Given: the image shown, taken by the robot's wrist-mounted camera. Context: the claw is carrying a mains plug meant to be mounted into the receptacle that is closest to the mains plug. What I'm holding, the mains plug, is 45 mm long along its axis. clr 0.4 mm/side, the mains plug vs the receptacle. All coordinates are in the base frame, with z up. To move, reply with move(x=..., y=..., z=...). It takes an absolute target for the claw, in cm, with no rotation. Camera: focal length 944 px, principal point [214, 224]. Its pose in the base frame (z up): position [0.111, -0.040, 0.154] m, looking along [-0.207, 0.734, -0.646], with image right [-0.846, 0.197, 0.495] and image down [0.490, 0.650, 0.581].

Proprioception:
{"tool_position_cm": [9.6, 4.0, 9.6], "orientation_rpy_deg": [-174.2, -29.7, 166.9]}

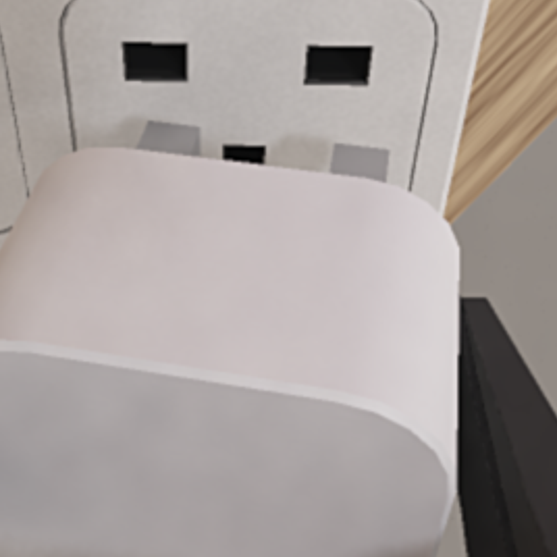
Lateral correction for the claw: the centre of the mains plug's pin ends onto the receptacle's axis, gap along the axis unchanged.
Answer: move(x=9.7, y=3.4, z=9.5)
